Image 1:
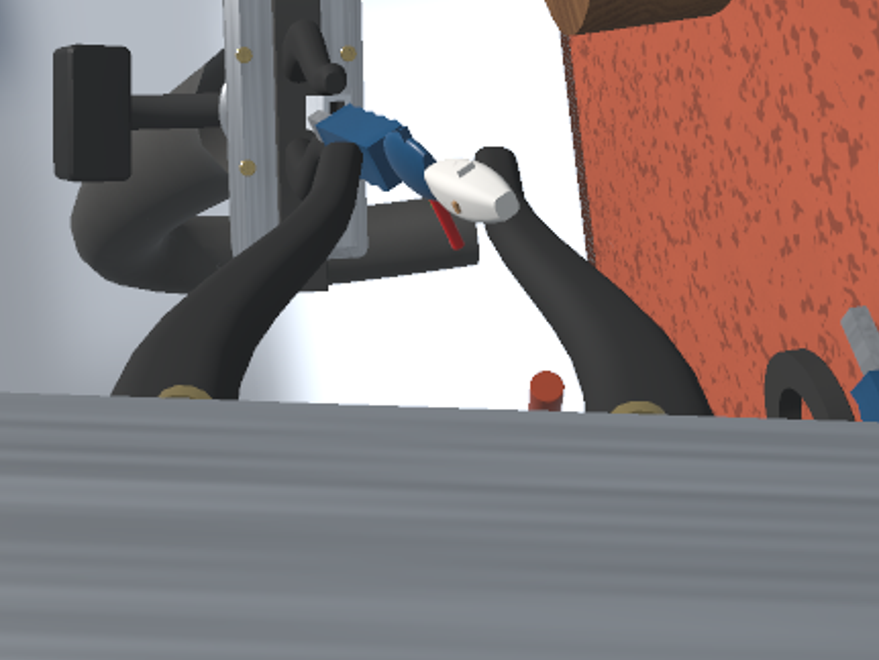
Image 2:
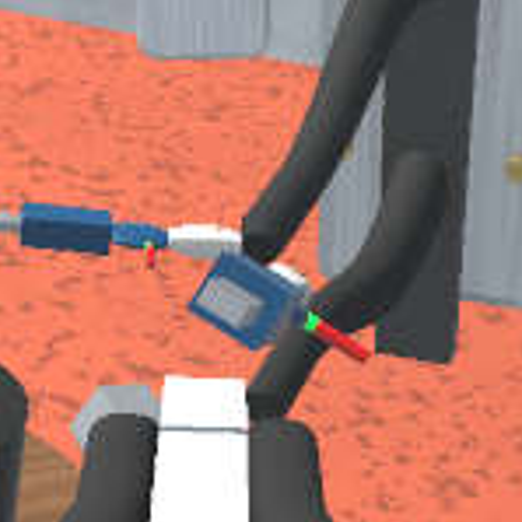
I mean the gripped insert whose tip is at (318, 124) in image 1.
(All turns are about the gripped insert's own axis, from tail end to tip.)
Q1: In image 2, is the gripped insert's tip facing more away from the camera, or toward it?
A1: Toward
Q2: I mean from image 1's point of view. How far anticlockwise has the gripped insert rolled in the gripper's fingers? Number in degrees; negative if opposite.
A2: +29
